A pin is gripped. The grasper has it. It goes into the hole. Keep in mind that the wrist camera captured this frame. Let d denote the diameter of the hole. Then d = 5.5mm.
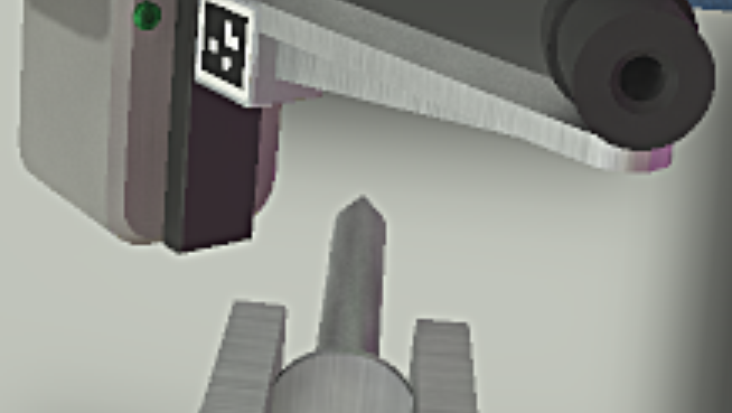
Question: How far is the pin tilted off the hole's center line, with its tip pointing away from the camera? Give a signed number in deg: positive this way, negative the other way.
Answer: 0

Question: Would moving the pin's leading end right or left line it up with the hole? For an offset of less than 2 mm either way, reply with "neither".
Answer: Right

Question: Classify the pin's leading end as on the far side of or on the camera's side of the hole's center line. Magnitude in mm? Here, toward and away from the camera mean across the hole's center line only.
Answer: Far side, 0.5 mm

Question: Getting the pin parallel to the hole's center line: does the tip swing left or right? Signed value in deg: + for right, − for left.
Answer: -1

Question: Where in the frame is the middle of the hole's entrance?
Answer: [644, 81]

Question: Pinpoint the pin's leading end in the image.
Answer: [362, 199]

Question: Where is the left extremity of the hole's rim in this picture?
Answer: [621, 87]

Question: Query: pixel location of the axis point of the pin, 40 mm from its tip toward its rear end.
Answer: [344, 383]

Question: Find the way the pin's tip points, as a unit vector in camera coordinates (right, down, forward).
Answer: [0.02, -0.19, 0.98]

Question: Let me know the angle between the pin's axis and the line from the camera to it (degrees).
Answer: 22°

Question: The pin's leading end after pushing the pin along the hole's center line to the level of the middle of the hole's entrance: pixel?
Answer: [366, 149]

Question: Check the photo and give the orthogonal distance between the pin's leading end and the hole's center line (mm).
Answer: 33.0 mm
